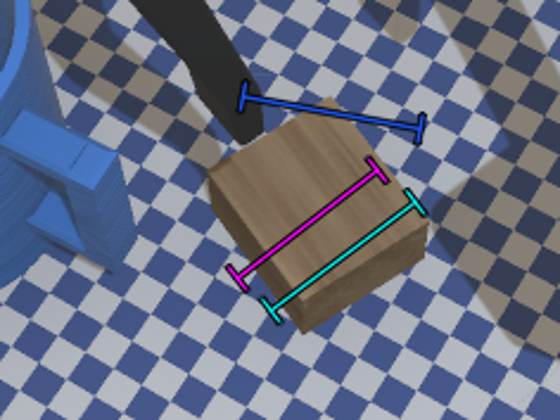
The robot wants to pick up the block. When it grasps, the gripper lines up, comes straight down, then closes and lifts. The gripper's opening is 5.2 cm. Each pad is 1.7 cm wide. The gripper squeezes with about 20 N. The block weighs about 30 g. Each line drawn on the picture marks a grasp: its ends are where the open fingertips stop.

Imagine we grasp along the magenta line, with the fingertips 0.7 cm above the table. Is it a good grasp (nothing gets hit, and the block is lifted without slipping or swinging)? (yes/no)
yes
